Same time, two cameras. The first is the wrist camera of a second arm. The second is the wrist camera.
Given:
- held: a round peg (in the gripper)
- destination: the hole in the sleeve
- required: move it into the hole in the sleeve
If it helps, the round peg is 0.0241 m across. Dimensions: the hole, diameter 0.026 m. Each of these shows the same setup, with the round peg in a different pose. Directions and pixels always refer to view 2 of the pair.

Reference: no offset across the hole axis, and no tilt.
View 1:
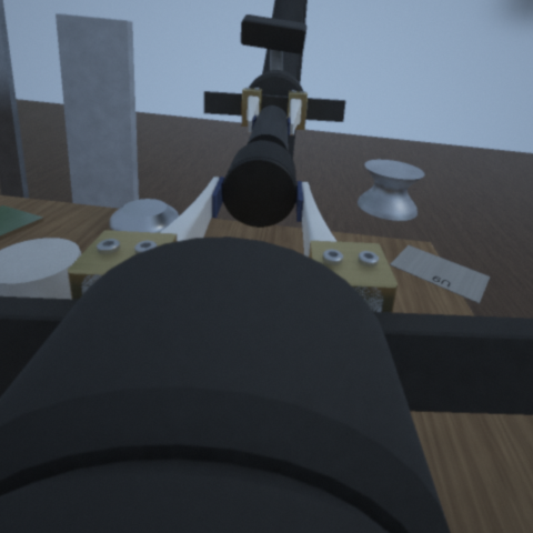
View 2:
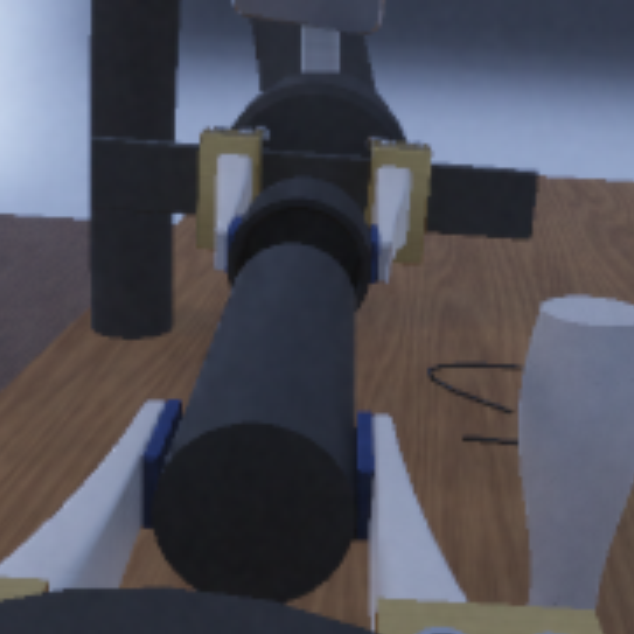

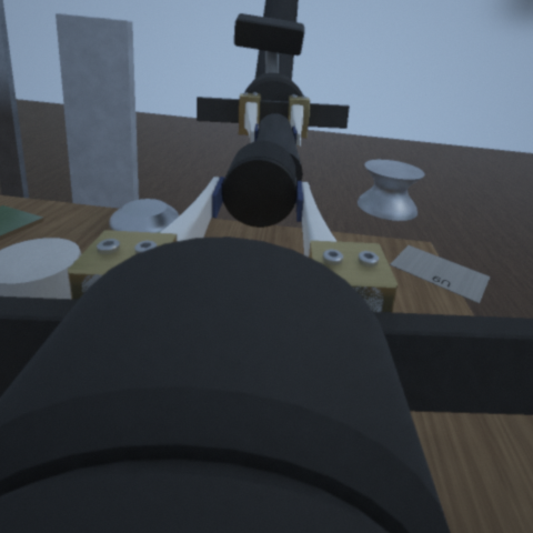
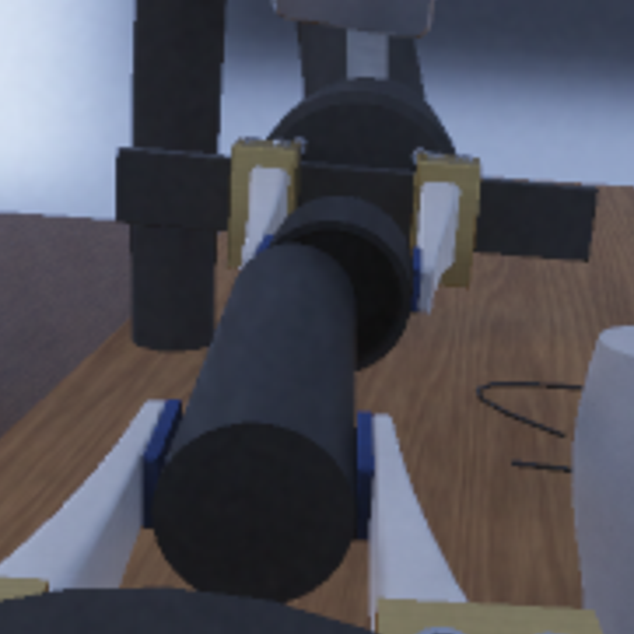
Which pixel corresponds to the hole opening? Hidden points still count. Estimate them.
[331, 299]

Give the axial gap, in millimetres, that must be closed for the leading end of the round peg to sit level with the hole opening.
1.3 mm

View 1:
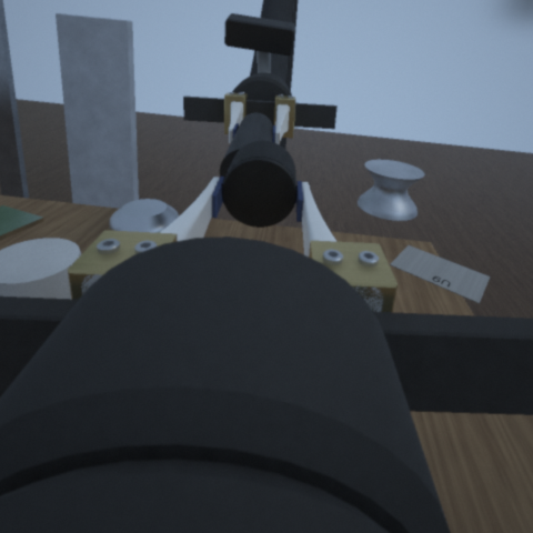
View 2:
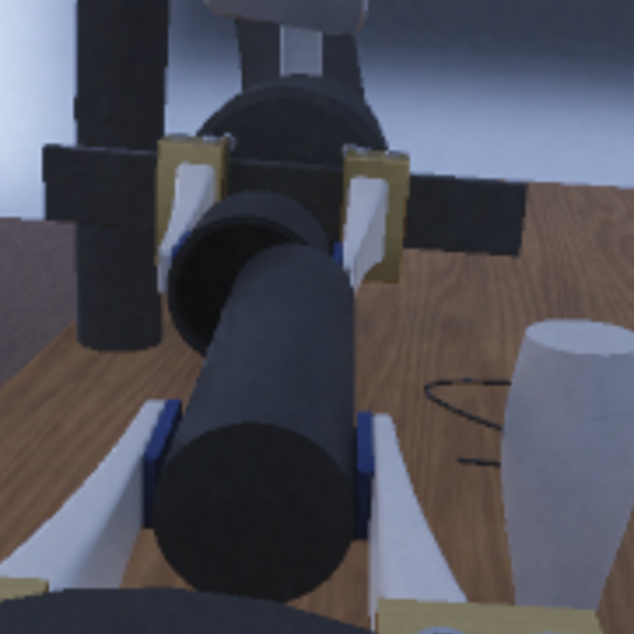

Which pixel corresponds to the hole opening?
[246, 294]

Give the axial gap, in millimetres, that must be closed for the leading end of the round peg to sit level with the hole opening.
0.3 mm
